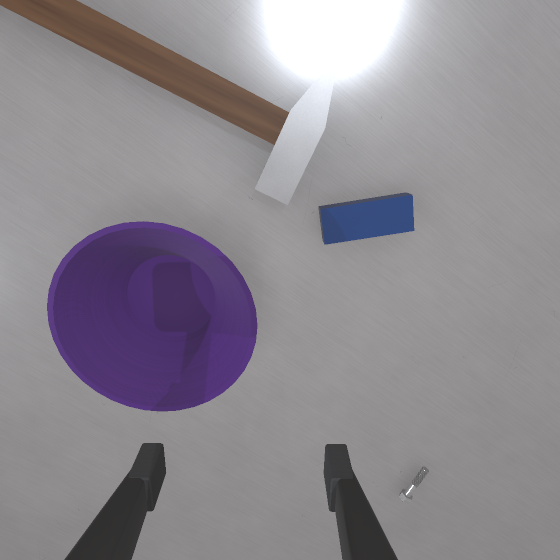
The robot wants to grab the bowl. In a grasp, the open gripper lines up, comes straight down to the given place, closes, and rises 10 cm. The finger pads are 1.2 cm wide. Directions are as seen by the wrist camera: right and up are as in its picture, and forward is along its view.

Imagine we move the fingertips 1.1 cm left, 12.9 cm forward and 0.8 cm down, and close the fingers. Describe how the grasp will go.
A finger hits the bowl on the way in.

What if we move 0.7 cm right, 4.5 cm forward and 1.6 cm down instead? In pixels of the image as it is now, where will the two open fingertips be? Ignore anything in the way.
(207, 449) and (329, 450)

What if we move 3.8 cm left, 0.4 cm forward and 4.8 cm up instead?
(68, 328) and (224, 329)

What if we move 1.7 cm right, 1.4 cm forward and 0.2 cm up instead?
(217, 437) and (362, 438)

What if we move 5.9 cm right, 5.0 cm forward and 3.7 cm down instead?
(312, 488) and (431, 488)

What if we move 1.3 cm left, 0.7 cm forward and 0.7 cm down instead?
(136, 468) and (288, 468)

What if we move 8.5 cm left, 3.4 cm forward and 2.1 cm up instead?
(0, 378) and (130, 379)

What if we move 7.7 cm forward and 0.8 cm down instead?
(204, 411) and (309, 411)
